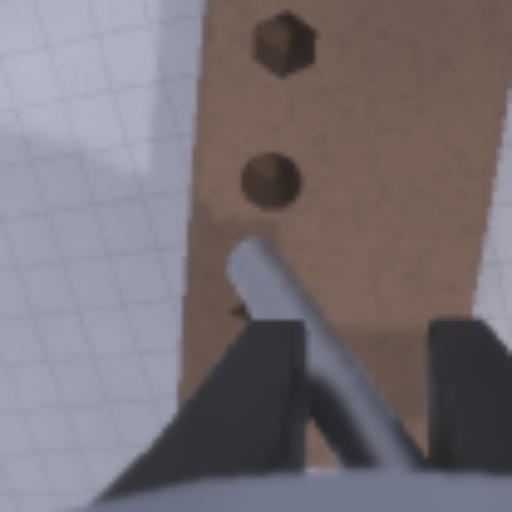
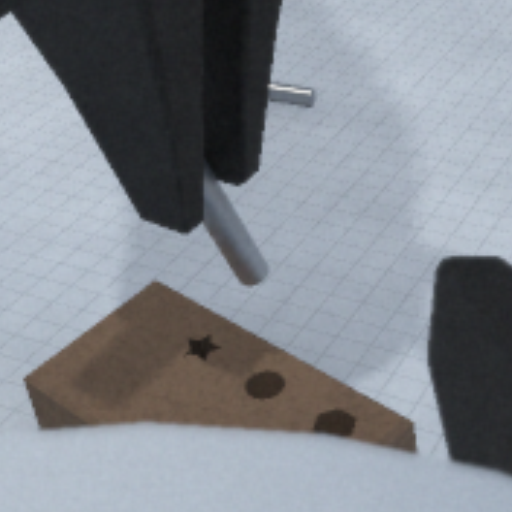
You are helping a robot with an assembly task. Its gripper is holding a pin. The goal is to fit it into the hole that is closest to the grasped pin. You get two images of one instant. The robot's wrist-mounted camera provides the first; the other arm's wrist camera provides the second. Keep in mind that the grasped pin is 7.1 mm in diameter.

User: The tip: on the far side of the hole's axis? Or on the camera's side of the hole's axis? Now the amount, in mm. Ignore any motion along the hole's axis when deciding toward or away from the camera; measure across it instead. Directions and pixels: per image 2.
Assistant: 2.8 mm to the camera's side
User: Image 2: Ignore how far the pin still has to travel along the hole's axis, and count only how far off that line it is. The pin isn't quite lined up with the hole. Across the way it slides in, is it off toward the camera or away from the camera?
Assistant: toward
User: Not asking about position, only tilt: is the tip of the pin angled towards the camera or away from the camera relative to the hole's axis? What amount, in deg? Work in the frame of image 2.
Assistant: 14° away
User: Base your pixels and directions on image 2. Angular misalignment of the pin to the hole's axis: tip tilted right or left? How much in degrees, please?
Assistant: 13° right
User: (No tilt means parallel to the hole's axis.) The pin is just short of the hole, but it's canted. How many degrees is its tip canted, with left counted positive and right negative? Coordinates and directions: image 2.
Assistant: -13°
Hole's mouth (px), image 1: [270, 182]
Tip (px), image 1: [256, 264]
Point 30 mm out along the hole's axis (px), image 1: [255, 271]
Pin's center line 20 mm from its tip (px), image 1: [304, 340]
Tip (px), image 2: [253, 271]
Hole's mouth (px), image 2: [265, 384]
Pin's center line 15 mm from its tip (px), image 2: [228, 232]
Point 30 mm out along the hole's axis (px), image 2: [245, 284]
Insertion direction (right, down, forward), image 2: [0.20, 0.78, 0.59]
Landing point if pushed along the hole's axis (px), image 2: [275, 391]
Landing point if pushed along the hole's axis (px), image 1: [274, 160]
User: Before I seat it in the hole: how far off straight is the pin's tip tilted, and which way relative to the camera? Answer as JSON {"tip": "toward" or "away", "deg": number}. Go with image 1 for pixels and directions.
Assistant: {"tip": "away", "deg": 4}
